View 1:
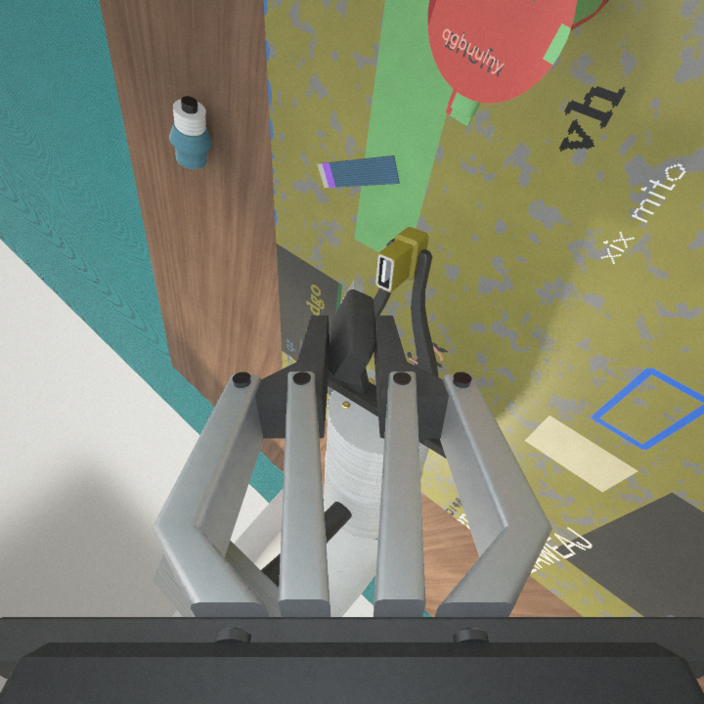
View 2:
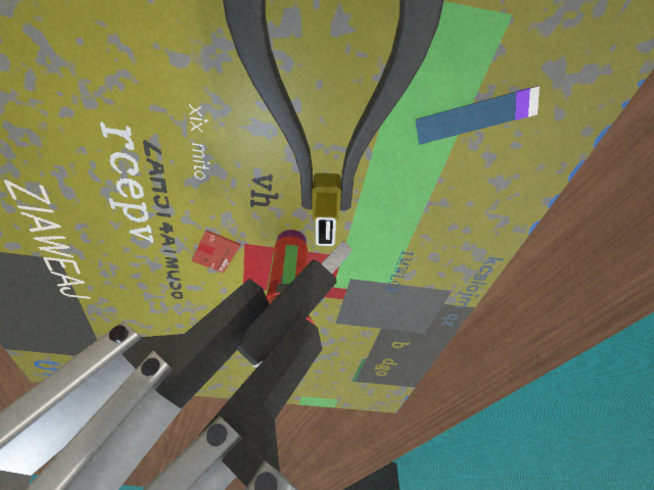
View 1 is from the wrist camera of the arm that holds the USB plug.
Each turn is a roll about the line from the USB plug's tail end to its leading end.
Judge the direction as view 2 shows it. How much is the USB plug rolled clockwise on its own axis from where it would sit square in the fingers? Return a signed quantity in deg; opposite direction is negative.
26
